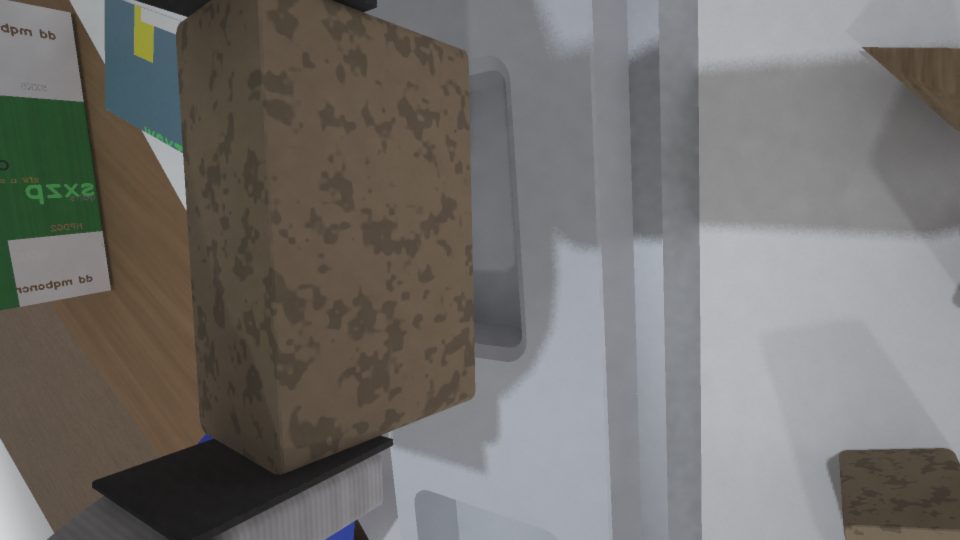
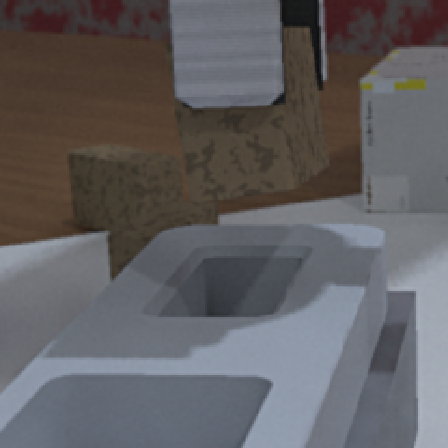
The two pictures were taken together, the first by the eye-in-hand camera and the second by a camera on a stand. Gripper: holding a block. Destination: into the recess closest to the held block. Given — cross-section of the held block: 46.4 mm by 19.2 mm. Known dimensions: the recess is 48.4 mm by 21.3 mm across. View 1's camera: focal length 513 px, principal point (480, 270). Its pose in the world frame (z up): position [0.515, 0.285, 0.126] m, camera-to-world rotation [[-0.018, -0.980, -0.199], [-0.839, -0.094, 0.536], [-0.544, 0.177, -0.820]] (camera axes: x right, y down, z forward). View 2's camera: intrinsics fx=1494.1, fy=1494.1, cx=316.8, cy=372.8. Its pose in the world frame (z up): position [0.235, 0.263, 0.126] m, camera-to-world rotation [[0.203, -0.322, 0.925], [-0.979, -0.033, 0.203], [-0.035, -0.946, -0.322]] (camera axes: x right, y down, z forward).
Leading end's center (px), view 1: (422, 230)
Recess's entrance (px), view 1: (457, 217)
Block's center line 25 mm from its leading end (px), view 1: (249, 233)
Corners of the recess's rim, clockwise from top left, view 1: (399, 88), (498, 65), (517, 352), (424, 340)
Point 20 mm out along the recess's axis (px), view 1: (379, 230)
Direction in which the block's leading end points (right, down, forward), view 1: [0.65, -0.07, 0.76]
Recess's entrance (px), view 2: (232, 278)
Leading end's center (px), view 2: (264, 183)
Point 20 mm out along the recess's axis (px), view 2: (227, 176)
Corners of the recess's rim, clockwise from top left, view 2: (204, 247), (304, 247), (265, 314), (149, 313)
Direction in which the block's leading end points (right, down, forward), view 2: [0.14, 0.97, 0.21]
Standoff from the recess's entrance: 18.7 mm
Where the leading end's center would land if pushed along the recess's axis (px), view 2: (269, 278)
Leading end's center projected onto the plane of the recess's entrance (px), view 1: (491, 218)
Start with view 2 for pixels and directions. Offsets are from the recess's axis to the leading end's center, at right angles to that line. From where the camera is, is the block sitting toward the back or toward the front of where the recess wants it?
front
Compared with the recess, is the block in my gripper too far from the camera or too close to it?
It's too close to the camera.
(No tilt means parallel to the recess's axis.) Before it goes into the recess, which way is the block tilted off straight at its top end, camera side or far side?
Far side
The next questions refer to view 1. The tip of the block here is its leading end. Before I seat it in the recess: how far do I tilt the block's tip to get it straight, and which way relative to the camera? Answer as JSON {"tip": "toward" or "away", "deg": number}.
{"tip": "away", "deg": 7}
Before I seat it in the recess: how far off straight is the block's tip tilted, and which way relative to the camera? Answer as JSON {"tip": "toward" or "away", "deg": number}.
{"tip": "toward", "deg": 7}
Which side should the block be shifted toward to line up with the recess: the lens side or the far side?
the far side
